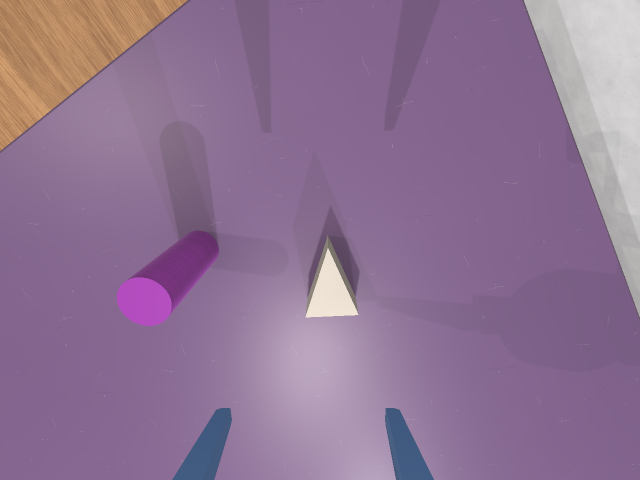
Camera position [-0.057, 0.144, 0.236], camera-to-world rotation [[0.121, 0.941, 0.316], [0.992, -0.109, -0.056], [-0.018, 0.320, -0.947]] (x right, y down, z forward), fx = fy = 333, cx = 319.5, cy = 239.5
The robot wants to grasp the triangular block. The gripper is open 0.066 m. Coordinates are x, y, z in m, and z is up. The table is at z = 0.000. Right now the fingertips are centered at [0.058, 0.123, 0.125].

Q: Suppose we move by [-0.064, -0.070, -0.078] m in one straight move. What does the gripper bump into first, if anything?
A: The cylinder

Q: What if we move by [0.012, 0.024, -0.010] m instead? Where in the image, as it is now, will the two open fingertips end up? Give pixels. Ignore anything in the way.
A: [292, 413] and [435, 413]

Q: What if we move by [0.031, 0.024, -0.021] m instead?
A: [299, 423] and [429, 424]

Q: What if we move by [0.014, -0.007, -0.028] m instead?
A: [238, 392] and [365, 391]

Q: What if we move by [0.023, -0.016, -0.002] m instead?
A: [208, 452] and [352, 453]

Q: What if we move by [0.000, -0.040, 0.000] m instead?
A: [142, 421] and [293, 421]

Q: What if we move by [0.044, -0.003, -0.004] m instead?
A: [245, 477] and [382, 478]

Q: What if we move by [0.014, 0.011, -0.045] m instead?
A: [276, 366] and [392, 366]
